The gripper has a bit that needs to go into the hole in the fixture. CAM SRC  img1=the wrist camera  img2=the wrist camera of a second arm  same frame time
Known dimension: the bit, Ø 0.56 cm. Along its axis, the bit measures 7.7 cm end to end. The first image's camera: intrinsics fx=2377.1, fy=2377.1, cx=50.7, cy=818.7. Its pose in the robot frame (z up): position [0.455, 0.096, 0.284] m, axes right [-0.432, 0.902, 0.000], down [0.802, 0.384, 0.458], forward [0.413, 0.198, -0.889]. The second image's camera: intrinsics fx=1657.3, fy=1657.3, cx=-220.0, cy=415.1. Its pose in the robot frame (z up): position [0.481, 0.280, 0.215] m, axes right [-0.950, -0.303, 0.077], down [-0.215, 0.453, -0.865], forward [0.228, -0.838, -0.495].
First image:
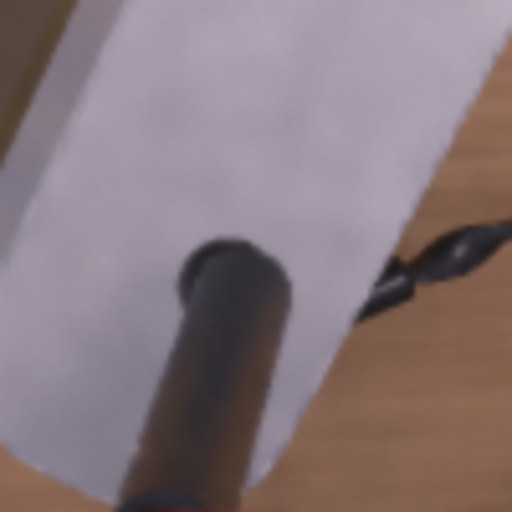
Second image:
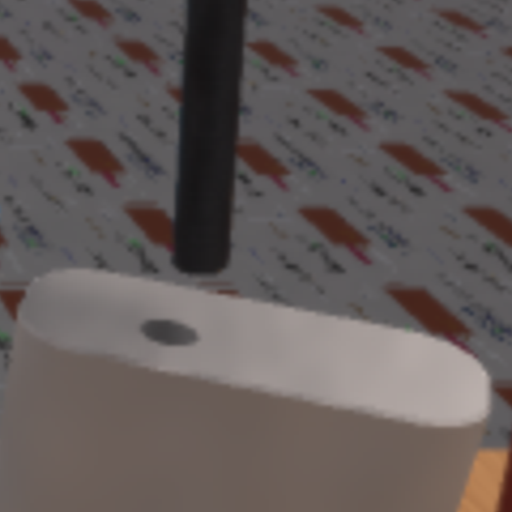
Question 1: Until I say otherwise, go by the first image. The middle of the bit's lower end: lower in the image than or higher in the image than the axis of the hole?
higher
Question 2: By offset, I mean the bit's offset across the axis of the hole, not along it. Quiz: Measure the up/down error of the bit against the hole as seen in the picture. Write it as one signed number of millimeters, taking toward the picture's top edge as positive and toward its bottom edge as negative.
+1.6 mm
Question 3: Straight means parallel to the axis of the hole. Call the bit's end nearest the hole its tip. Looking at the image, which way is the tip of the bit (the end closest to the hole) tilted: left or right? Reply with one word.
right
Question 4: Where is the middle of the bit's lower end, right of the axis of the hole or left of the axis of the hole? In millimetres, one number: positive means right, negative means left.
0.5
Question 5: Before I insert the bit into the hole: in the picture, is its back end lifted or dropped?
Dropped
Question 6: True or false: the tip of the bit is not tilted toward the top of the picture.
False
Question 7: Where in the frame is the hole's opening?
(226, 286)
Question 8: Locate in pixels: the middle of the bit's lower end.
(244, 292)
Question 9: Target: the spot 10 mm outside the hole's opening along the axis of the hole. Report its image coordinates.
(238, 332)
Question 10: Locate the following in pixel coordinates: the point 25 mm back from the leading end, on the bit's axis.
(190, 465)
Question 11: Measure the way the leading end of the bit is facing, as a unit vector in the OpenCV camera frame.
[0.17, -0.52, 0.84]
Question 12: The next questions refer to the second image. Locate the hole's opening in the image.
(168, 332)
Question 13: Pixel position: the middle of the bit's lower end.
(199, 269)
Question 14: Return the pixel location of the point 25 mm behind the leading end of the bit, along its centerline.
(215, 15)
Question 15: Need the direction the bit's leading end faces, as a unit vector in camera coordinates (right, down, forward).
[0.03, 0.94, 0.35]
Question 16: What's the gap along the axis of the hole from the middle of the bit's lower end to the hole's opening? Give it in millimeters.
7.4 mm
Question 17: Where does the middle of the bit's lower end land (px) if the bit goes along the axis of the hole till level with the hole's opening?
(185, 334)
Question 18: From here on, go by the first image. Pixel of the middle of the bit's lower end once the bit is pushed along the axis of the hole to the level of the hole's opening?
(235, 260)
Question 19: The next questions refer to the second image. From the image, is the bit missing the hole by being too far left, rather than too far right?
No
